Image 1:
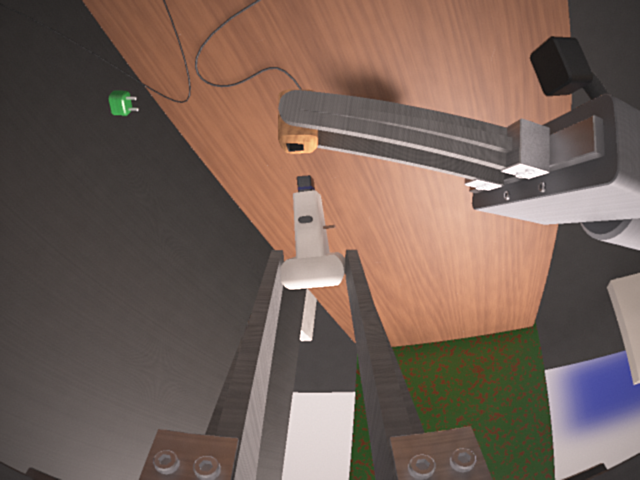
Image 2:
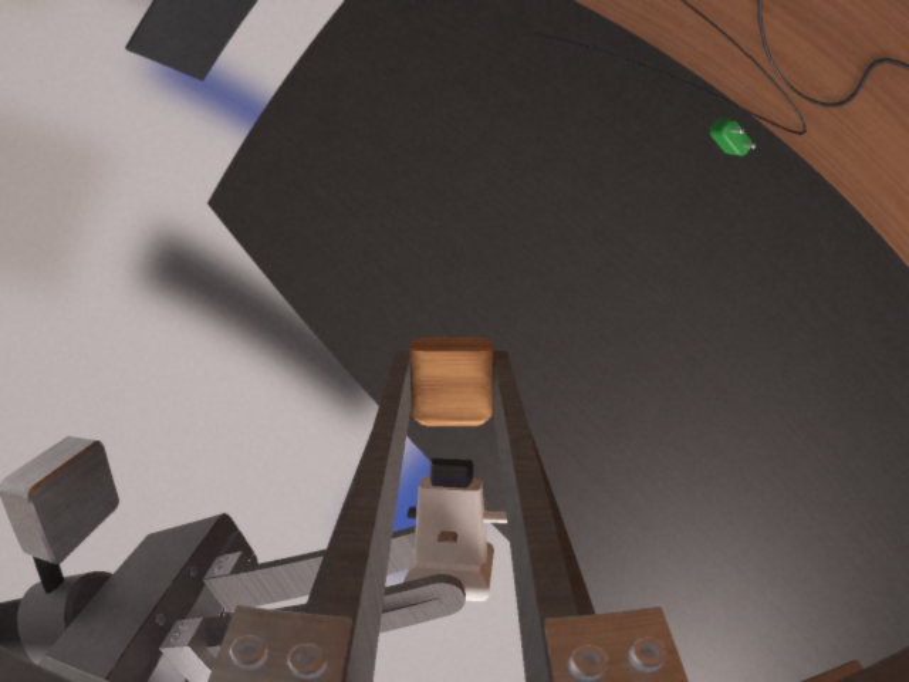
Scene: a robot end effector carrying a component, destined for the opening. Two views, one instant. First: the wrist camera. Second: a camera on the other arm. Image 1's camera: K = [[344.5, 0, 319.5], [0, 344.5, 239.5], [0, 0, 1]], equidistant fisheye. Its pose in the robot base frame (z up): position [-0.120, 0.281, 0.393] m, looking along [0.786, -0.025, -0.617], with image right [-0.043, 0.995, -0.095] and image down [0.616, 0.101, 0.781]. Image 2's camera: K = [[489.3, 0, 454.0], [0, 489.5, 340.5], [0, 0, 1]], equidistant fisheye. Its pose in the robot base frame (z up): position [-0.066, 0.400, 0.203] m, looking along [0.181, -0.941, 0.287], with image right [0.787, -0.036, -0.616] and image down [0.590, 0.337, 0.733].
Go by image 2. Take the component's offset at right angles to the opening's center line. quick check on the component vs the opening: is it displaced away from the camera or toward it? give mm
toward the camera, 5 mm
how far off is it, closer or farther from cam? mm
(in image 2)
closer, 5 mm
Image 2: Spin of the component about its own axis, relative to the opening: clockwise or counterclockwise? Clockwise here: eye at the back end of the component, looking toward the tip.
counterclockwise
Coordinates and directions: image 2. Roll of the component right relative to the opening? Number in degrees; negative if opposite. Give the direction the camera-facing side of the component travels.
-8
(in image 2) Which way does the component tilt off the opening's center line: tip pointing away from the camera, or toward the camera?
away
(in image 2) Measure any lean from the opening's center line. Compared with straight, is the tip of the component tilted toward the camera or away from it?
The tip is tilted 6° away from the camera.
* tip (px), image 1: (305, 177)
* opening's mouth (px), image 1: (295, 147)
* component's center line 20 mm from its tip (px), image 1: (310, 221)
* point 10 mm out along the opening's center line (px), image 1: (295, 168)
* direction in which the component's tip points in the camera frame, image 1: [-0.11, -0.99, -0.01]
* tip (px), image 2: (450, 462)
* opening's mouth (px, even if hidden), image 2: (449, 416)
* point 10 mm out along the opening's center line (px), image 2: (449, 444)
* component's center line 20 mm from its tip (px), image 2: (450, 516)
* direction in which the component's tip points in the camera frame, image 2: [0.00, -0.99, -0.13]
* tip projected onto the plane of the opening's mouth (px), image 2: (450, 421)
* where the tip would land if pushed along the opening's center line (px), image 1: (305, 147)
